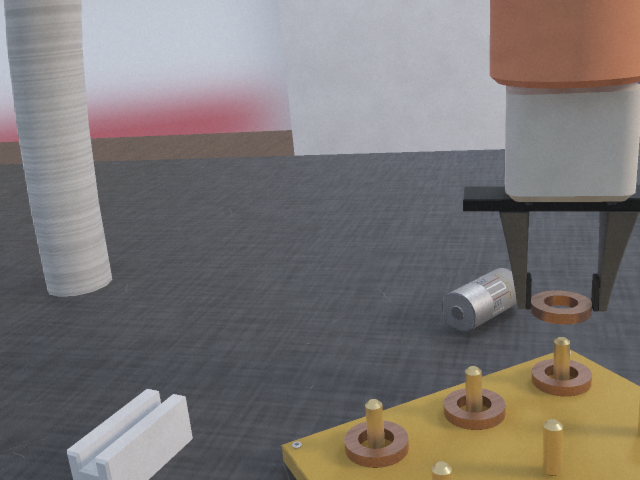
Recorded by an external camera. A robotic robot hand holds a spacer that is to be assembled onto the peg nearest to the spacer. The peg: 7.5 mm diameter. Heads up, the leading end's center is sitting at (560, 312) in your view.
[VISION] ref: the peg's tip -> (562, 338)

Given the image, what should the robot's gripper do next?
It's lined up and straight, so push it straight on.
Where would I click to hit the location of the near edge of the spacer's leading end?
(560, 324)
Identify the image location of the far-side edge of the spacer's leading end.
(560, 300)
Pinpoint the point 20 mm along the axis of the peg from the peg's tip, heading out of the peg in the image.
(562, 301)
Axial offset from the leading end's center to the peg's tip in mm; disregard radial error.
13.0 mm
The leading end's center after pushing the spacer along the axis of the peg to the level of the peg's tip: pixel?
(560, 336)
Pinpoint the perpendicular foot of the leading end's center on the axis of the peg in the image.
(562, 314)
